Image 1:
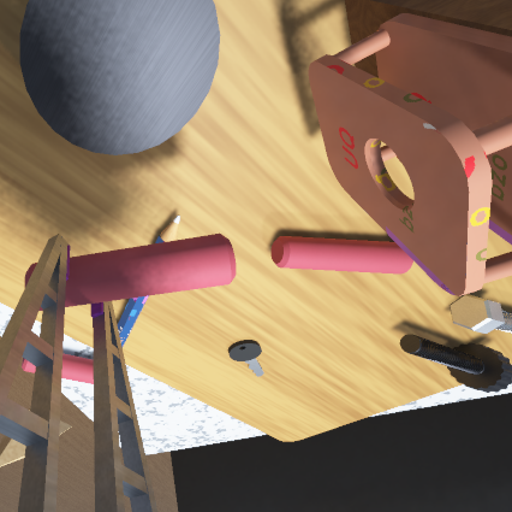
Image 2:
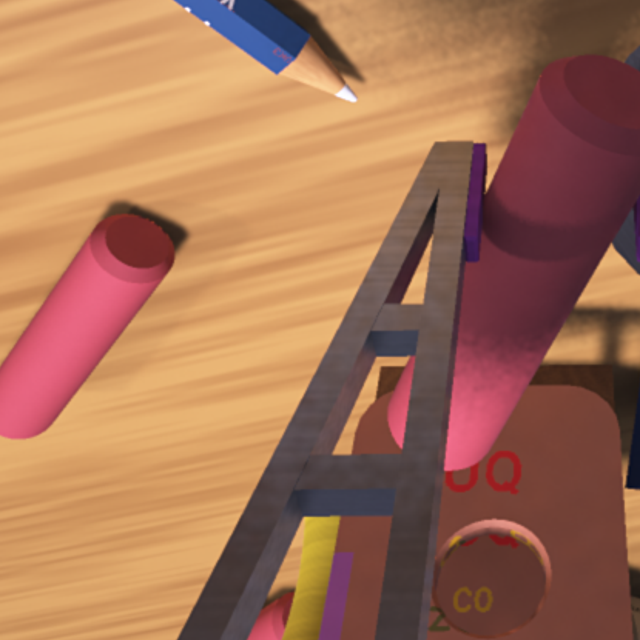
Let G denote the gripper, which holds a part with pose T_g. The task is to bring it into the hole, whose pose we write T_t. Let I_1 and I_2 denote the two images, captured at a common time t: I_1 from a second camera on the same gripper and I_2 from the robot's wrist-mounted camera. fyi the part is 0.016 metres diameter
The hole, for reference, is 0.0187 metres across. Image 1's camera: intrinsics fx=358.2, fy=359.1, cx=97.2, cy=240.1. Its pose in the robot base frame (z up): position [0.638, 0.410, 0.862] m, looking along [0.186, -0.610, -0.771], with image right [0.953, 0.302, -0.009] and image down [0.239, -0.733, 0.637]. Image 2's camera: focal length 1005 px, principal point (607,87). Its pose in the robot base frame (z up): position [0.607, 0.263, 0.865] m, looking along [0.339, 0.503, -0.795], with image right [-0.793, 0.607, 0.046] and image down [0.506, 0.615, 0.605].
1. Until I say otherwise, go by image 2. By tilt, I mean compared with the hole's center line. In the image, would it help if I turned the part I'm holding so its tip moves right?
Yes
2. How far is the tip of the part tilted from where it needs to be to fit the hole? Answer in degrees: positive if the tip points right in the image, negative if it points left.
-19°
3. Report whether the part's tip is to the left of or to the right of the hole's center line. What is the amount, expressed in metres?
Left, 0.0066 m
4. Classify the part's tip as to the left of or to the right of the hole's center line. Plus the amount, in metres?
Left, 0.0066 m
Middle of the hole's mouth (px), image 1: (387,174)
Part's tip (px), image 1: (230,257)
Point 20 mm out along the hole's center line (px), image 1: (306,208)
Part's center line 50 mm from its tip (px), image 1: (74,281)
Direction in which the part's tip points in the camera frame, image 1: [0.98, -0.16, -0.14]
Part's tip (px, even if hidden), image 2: (439,426)
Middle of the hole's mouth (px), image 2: (491,576)
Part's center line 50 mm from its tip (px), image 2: (564,186)
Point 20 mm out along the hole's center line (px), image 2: (488,513)
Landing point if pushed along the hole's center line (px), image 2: (451,579)
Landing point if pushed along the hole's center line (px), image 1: (391,194)
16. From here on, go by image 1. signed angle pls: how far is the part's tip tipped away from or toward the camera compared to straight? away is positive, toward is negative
+14°
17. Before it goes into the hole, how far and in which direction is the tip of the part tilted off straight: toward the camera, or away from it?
14° away from the camera
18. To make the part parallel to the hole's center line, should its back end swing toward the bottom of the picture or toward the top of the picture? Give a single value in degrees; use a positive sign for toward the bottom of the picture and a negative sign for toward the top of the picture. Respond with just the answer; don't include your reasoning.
14
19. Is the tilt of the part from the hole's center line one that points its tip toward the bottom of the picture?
Yes
